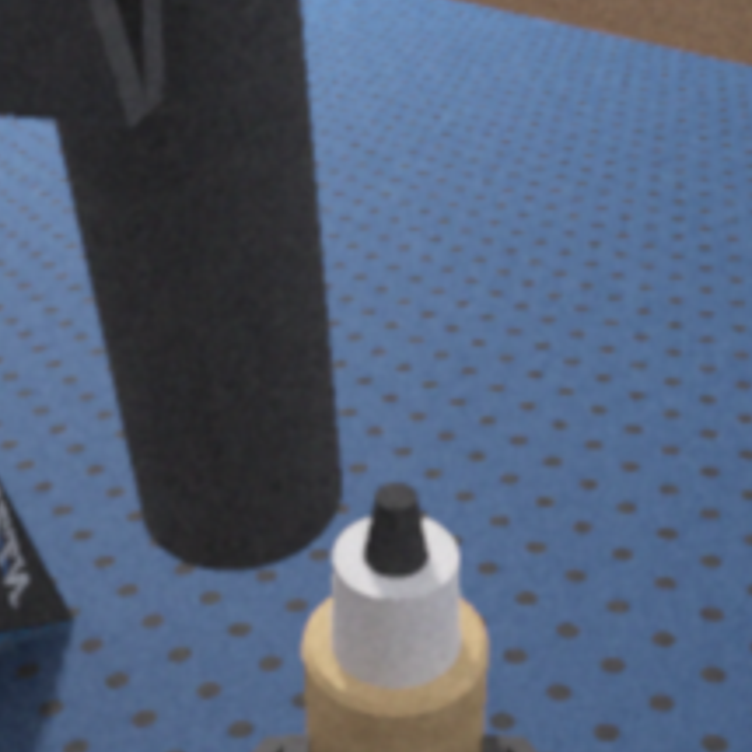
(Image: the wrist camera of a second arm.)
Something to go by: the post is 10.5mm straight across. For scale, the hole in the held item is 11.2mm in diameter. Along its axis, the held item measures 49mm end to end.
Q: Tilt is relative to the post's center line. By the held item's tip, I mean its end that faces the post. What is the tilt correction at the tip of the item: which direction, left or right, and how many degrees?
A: Left, 2.7°
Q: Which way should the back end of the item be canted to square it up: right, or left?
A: It should be canted right.
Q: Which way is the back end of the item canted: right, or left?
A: It's canted left.
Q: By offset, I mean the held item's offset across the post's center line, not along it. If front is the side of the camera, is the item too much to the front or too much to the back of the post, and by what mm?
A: Too much to the front, 1.9 mm.
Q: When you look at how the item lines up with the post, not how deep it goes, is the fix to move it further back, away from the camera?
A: Yes
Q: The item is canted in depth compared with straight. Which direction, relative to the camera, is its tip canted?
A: Away from the camera
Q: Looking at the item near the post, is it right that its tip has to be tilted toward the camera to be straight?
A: Yes
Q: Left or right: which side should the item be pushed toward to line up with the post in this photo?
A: right
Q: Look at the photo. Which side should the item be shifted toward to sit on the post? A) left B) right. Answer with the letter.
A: B
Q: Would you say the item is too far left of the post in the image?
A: Yes
